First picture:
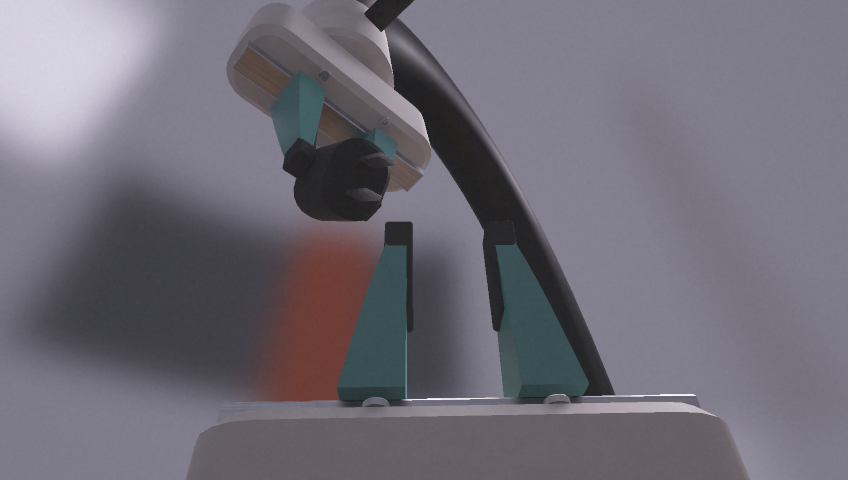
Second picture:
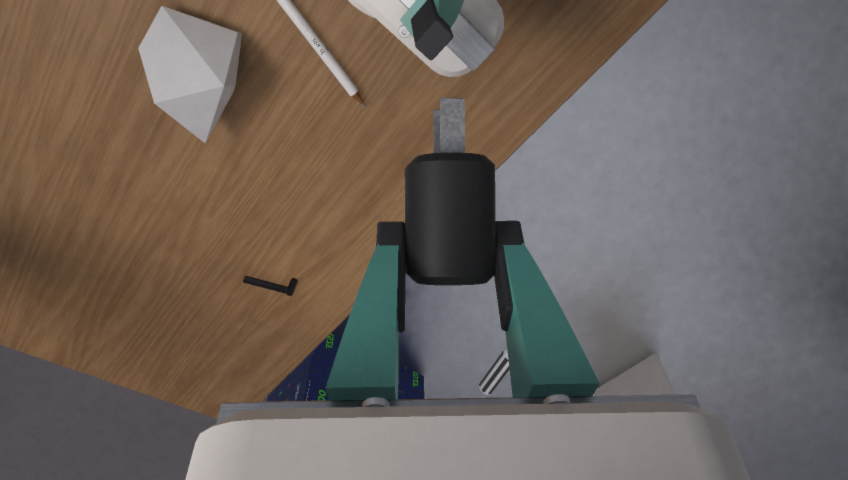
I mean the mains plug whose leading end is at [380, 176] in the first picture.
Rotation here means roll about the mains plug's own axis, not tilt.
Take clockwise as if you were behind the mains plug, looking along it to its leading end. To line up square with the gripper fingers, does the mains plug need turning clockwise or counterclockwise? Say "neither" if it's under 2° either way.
counterclockwise
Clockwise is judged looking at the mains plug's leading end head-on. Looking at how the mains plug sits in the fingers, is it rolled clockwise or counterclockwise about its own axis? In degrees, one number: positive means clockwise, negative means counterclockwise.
-6
